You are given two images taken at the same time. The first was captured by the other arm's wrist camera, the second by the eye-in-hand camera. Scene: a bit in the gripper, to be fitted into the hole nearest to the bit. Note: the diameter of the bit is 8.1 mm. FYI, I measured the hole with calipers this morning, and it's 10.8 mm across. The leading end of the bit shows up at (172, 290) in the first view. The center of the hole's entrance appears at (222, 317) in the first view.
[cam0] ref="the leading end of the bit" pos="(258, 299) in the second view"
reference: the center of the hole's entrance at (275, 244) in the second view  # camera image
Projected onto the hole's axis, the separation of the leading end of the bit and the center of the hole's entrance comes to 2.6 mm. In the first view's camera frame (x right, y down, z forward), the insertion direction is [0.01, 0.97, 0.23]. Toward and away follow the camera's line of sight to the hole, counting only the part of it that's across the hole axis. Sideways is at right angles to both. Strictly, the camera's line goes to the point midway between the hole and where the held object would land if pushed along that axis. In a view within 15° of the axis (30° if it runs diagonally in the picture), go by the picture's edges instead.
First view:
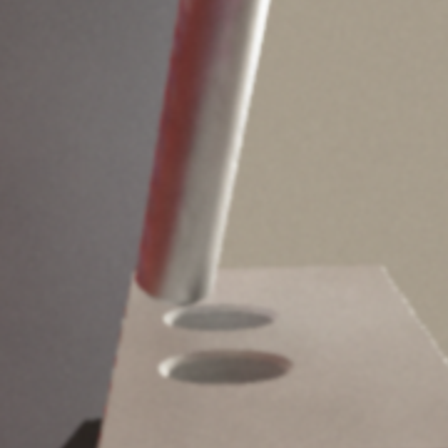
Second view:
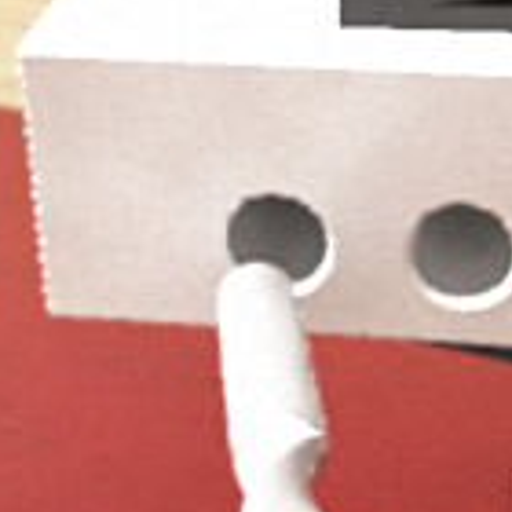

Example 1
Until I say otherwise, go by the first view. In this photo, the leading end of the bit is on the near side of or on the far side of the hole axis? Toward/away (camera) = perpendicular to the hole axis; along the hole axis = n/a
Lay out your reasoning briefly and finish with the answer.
The first view: leading end at (172, 290), hole at (222, 317)
The second view: leading end at (258, 299), hole at (275, 244)
Let g be the gap along the axis, d the offset away from the first view's camera, and s the offset to the right in the first view
s ≈ -5.1 mm
In the first view it looks 2.9 mm out along the axis: 0.97 g + 0.23 d = 2.9
In the second view it looks 0.7 mm across the axis (right is positive): -0.91 d - 0.41 s = 0.7
Solving: g = 2.6 mm, d = 1.5 mm
Answer: far side

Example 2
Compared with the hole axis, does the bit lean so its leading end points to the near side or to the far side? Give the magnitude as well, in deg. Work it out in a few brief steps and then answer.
If it were straight, the bit would be seen about 78° from end-on
It's seen about 63° from end-on
Its rear end leans 78 - 63 = 15° to the near side, so its leading end points to the far side
Answer: 15 deg to the far side

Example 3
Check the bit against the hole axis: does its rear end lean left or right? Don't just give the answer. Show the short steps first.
Leading end at (172, 290)
20 mm back along its center line: (204, 108)
If it were straight, that would be at (166, 94)
The difference has a component of 37.5 px right
At about 10.21 px/mm, that's 37.5 / 10.21 = 3.7 mm
Its rear end leans asin(3.7 / 20) = 11° that way, so its leading end points left
Answer: right
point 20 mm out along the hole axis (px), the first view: (218, 121)
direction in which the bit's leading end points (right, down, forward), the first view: [-0.18, 0.87, 0.46]
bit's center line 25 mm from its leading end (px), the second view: (270, 382)
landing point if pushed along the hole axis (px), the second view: (263, 287)
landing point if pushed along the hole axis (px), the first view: (173, 314)
